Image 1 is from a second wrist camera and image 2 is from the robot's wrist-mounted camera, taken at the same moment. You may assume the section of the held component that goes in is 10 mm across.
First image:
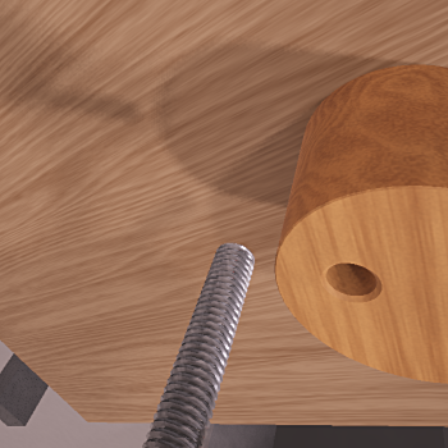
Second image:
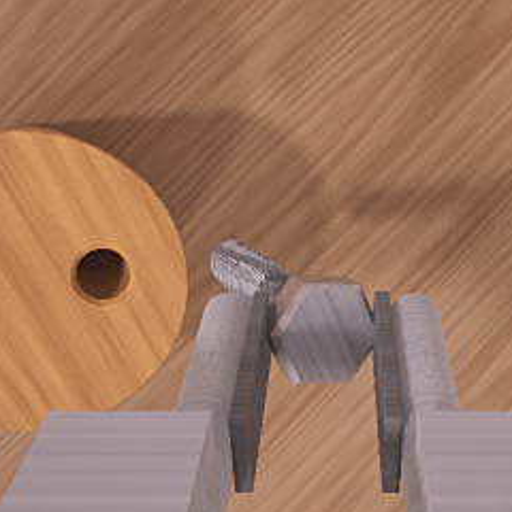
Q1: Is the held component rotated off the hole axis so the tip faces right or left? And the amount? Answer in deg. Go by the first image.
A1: 0°

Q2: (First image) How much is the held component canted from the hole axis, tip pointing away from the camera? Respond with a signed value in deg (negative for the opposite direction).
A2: 1

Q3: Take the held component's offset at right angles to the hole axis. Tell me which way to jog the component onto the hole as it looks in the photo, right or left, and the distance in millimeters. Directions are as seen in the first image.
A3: Right, 26.7 millimeters

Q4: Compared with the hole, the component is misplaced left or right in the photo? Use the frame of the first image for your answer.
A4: Left
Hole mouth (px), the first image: [350, 283]
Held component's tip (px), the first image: [235, 256]
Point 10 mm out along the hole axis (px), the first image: [348, 319]
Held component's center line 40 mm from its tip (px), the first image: [183, 415]
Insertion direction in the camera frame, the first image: [0.37, -0.54, 0.76]
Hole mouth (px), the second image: [103, 275]
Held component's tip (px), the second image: [232, 261]
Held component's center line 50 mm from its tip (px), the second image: [311, 322]
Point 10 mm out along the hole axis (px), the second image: [108, 285]
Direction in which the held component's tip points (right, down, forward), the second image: [-0.38, -0.26, 0.89]
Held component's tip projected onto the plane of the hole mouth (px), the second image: [230, 260]
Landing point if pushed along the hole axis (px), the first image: [236, 252]

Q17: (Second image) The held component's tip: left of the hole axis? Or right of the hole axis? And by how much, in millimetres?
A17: Right, 26.7 mm

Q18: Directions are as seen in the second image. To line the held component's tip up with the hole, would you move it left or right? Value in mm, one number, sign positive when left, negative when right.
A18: 26.7
